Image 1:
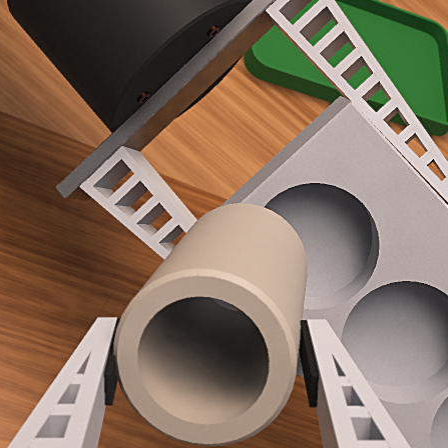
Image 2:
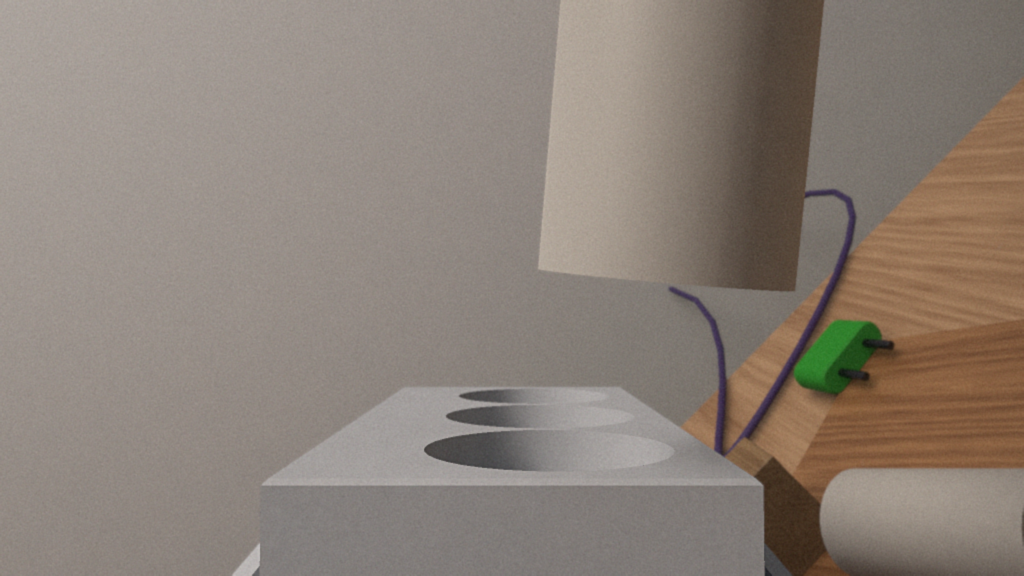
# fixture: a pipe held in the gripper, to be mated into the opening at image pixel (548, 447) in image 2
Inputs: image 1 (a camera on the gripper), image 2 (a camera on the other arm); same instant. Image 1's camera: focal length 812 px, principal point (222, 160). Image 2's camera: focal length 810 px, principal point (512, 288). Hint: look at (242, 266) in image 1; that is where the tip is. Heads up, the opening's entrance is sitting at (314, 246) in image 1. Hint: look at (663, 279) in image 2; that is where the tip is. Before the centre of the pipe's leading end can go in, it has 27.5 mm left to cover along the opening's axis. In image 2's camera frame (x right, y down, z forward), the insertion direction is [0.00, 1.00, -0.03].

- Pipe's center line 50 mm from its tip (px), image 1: (218, 324)
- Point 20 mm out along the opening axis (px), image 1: (320, 263)
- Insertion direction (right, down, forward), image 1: [0.02, -0.14, 0.99]
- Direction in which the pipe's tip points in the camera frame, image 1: [0.13, -0.13, 0.98]
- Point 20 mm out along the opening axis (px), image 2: (548, 327)
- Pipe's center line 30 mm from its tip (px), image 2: (681, 74)
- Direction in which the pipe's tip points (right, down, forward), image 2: [-0.08, 1.00, 0.05]
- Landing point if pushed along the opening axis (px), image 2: (664, 465)
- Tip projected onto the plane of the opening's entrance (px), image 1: (241, 244)
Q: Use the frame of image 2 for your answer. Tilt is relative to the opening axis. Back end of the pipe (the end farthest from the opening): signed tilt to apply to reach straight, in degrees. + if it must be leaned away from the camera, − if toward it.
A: 4°
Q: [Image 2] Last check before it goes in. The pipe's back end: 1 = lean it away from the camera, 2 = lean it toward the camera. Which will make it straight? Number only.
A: 1
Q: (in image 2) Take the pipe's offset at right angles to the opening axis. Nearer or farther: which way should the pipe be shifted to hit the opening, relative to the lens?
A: Farther
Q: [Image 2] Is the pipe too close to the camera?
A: Yes.
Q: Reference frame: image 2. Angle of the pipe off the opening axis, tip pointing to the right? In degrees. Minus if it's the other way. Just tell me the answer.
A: -5
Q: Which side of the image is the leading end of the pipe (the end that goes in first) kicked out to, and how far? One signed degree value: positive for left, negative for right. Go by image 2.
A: 5°
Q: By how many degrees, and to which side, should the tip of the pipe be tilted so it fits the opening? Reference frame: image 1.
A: 7° to the left
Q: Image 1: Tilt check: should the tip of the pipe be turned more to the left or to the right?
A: left
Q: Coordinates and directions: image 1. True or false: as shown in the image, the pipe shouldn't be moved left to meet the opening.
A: True
